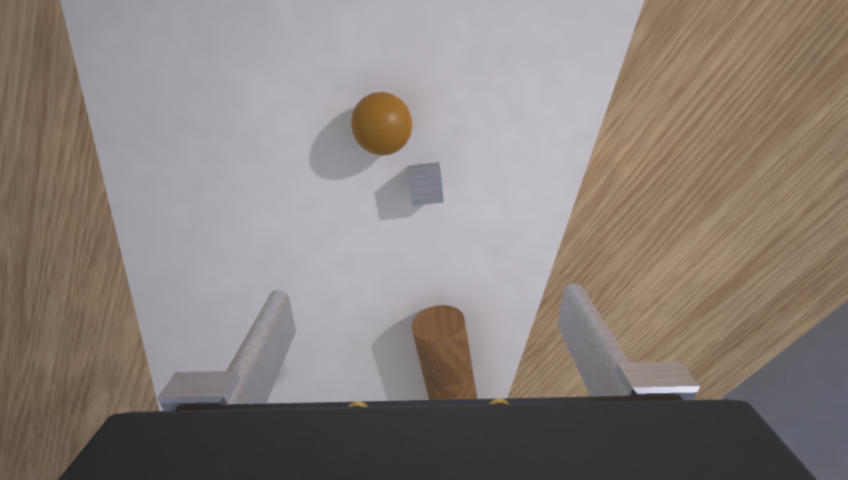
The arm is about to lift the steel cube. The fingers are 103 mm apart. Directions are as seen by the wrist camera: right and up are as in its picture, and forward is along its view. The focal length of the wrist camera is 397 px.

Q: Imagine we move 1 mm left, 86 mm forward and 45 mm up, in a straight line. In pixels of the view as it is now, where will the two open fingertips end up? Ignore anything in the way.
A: (339, 210) and (509, 206)

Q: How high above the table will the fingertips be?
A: 39 mm

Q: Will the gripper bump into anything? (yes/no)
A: no

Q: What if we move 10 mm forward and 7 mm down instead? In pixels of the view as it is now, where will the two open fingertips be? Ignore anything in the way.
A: (301, 324) and (550, 318)

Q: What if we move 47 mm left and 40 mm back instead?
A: (88, 335) and (444, 327)

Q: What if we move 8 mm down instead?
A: (293, 330) and (558, 325)

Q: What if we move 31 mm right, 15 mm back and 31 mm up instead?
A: (367, 229) and (660, 222)

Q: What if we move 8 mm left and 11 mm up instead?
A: (273, 283) and (538, 277)

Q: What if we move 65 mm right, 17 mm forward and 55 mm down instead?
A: (457, 431) and (696, 426)

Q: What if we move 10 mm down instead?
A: (293, 336) and (558, 330)

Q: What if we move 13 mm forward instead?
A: (304, 305) and (548, 300)
